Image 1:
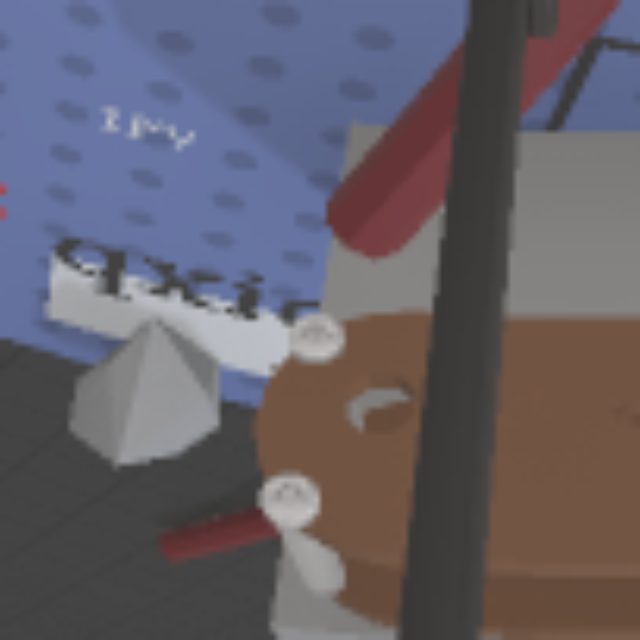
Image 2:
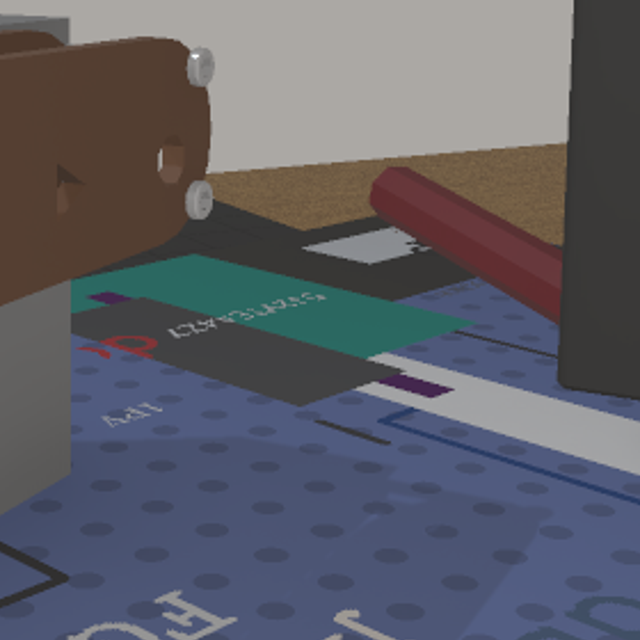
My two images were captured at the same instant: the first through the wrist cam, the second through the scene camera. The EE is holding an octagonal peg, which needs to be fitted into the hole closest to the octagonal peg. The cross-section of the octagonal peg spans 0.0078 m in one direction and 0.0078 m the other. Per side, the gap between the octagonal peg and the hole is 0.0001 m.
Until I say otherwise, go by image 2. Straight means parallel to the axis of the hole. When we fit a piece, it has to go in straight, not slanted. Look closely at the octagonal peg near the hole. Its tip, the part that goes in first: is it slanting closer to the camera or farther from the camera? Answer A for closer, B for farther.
B
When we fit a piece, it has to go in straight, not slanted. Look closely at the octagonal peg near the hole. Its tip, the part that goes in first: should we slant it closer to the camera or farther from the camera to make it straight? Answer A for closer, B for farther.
A
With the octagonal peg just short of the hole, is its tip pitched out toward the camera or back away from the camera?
Back away from the camera
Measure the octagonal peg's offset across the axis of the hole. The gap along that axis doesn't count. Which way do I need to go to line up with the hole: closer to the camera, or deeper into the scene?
Deeper into the scene.
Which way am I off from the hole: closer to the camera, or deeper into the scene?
Closer to the camera.
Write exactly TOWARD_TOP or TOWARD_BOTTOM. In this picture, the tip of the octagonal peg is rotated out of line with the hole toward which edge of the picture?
TOWARD_TOP
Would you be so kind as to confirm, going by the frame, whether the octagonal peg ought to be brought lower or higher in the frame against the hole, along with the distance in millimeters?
Higher, 1.4 mm
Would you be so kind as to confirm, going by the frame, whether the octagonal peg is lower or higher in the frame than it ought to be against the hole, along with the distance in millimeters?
Lower, 1.4 mm
